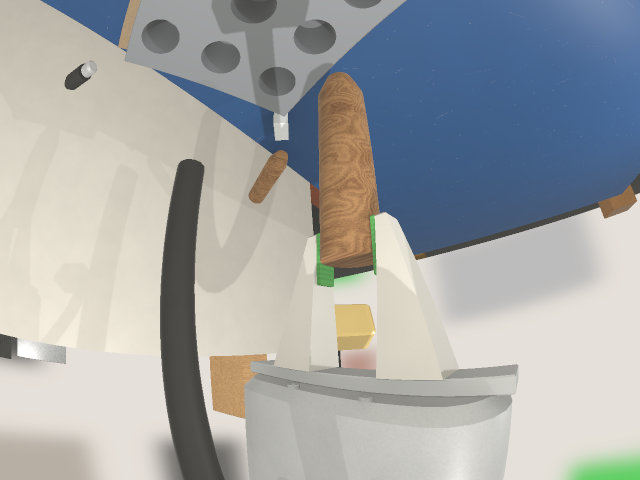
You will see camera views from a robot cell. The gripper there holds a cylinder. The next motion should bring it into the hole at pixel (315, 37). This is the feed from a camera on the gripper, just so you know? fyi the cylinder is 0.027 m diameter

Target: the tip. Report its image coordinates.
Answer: x=339, y=82
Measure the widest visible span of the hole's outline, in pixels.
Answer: 43 px
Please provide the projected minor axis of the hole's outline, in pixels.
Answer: 35 px
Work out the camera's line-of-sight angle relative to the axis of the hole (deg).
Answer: 26 degrees
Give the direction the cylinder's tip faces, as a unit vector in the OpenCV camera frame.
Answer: [-0.01, -0.95, 0.33]
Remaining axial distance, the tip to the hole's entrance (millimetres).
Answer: 41.5 mm
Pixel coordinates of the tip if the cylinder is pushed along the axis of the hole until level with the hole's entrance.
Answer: x=332, y=51
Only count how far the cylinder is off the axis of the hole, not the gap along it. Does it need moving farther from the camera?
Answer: No.
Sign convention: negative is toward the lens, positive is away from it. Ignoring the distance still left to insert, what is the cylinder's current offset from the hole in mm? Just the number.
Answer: 15.0
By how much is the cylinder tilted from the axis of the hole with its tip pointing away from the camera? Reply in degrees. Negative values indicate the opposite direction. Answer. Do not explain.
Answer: -2
